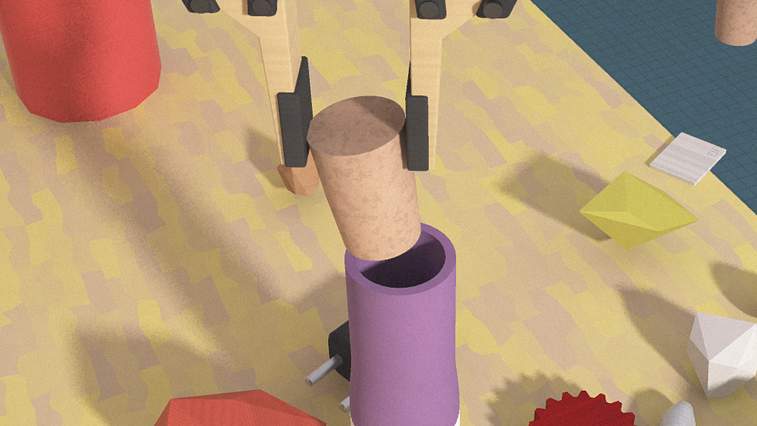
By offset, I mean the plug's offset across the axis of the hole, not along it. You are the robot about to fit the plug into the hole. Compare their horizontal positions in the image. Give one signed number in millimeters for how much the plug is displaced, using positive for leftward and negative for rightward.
+4.9 mm

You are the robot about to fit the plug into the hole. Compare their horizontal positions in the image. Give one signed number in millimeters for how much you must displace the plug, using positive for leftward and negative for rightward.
-4.9 mm

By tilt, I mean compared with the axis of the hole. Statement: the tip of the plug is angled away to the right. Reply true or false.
true

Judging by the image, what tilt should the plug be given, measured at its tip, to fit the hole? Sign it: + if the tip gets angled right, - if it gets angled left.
-9°

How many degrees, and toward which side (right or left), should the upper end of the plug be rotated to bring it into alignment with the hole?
9° to the right
